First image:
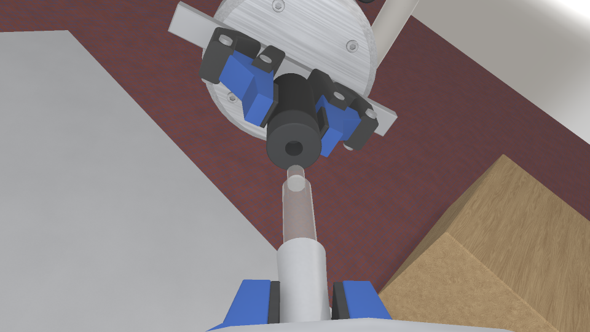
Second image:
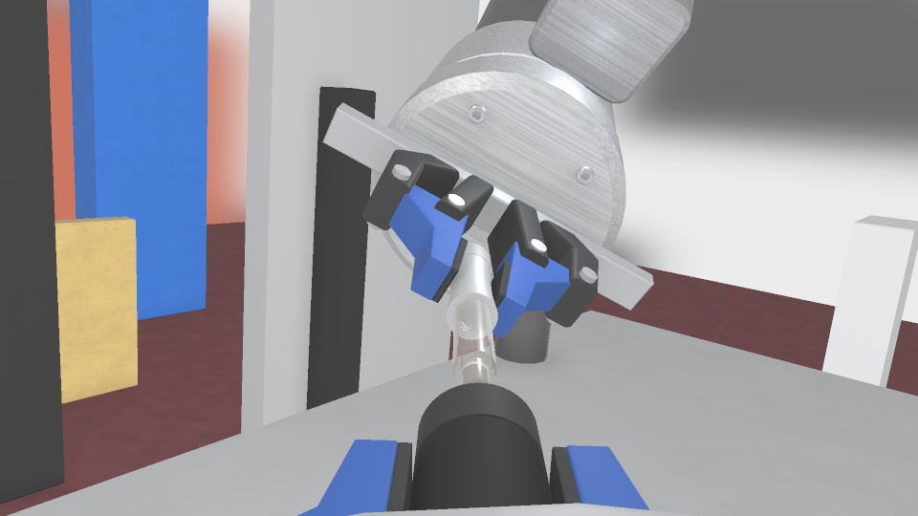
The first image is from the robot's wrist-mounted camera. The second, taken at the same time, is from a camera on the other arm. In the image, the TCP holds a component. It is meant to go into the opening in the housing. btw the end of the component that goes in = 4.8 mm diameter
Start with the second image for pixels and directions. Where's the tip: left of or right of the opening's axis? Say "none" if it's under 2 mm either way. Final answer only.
none
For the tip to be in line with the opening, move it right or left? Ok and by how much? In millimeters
0.0 mm
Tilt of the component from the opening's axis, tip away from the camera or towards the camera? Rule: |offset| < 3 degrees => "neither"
neither
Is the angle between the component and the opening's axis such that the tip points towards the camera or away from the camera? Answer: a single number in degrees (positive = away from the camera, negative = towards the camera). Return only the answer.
0
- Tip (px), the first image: (295, 171)
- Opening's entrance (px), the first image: (294, 148)
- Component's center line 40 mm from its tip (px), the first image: (303, 286)
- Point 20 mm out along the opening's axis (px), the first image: (296, 187)
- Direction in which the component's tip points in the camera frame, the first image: [-0.04, -0.56, 0.83]
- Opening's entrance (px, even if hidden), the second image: (477, 435)
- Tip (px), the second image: (475, 391)
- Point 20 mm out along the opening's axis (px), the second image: (475, 369)
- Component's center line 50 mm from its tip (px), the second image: (470, 286)
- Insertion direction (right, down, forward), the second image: [0.00, 0.30, -0.95]
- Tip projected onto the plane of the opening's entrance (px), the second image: (477, 434)
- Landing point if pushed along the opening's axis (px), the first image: (294, 148)
